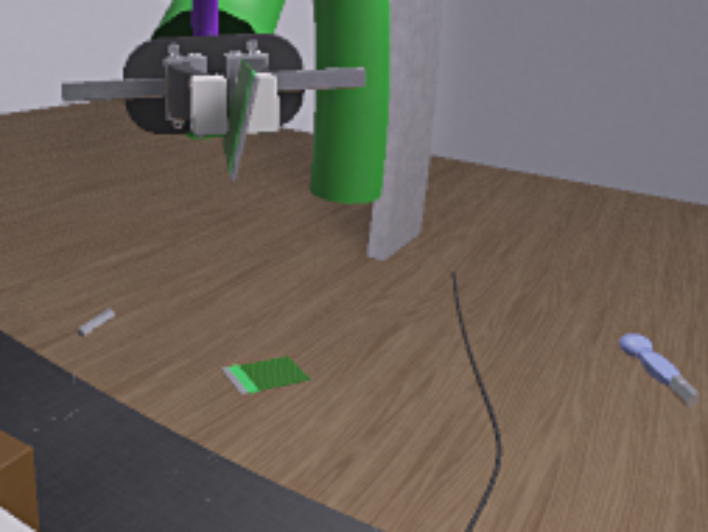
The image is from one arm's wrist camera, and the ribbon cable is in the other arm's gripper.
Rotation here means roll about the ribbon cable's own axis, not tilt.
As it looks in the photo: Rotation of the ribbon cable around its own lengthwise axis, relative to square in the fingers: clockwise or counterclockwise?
clockwise
